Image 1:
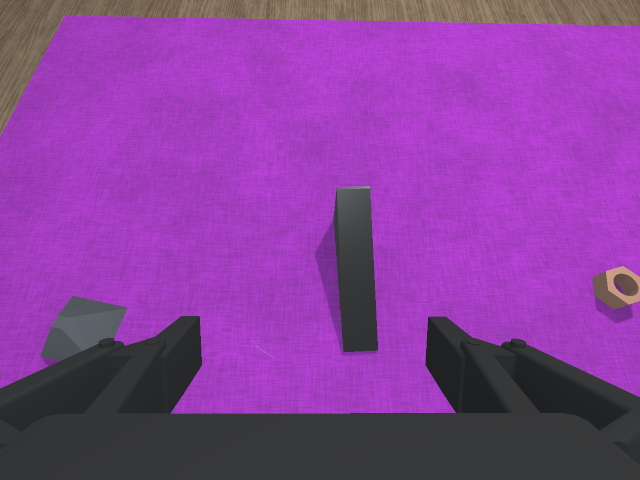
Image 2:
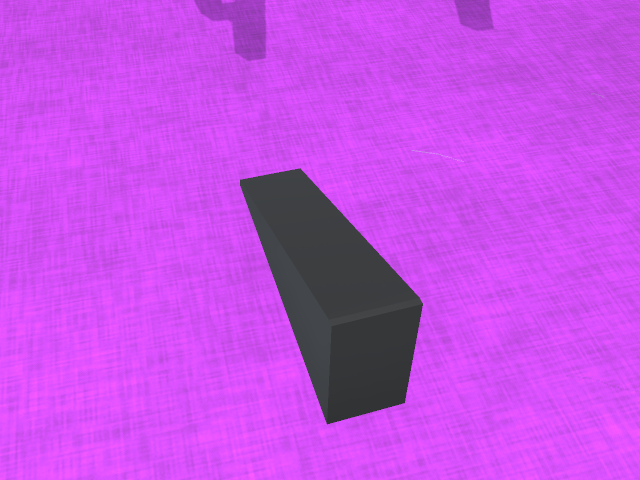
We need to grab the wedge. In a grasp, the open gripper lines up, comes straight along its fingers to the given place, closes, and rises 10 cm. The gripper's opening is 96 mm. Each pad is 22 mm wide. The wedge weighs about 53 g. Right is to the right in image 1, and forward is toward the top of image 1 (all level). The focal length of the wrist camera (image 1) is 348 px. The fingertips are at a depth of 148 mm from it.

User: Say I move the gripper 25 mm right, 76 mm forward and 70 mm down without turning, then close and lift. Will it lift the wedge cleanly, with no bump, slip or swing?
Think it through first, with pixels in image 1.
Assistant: Open fingertips: (282, 247) and (418, 248)
Their height above the table: 24 mm
Way in: clear.
The fingers overlap it by 9 mm from their tips.
Width at the pads: 23 mm
Once gripped, the pads press on it head-on.
Weight: about 53 g
Center of mass: (353, 252)
The pads can hold that.
Answer: Yes

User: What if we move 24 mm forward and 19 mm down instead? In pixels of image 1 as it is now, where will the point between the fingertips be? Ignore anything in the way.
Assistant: (314, 298)

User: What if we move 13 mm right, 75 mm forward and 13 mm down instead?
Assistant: (338, 207)
